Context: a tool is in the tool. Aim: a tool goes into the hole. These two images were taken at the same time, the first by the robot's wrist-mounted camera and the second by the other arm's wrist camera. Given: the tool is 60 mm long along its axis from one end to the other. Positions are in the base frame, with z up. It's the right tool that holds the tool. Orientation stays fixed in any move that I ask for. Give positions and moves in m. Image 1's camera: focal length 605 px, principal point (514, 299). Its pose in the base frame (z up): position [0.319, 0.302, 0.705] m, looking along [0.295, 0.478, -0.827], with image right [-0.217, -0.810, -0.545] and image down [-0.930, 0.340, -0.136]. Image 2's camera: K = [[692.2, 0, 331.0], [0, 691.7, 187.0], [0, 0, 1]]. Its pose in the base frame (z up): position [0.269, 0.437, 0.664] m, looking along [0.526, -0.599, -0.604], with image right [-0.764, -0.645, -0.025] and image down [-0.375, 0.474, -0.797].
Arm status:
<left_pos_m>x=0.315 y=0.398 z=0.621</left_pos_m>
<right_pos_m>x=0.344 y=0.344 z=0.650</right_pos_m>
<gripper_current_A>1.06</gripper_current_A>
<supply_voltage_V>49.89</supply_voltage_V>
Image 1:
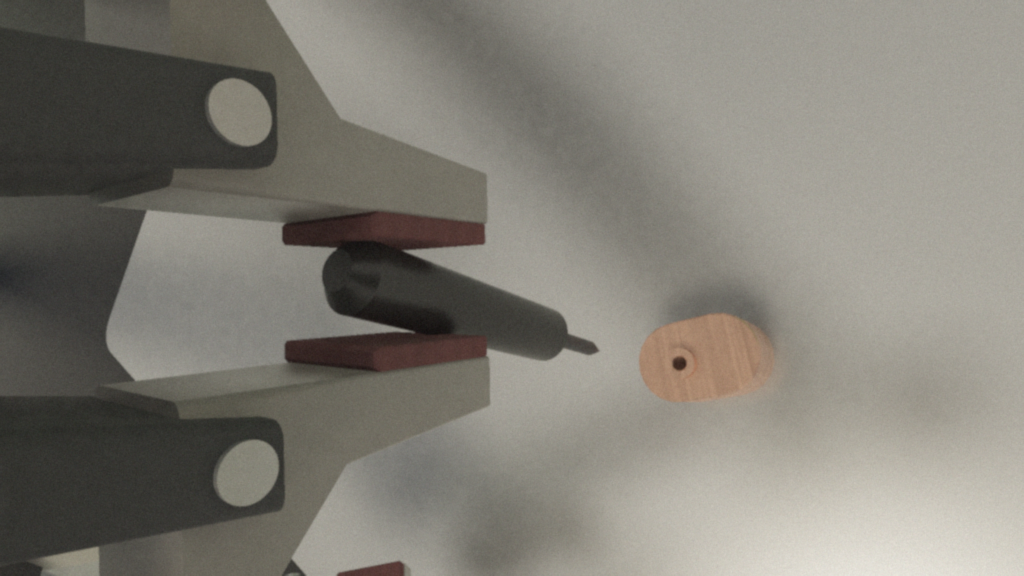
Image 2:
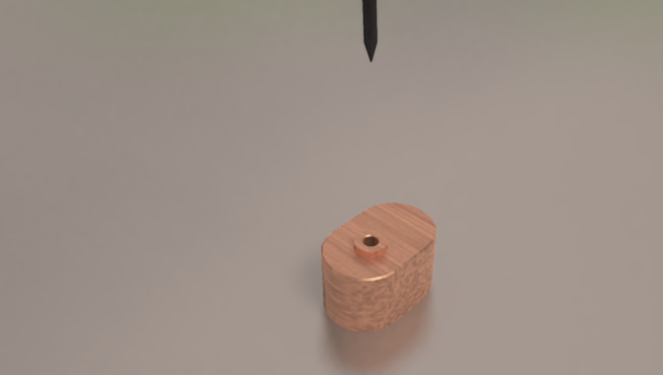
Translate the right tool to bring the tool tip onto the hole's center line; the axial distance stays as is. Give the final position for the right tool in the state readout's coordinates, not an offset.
x=0.344 y=0.344 z=0.650
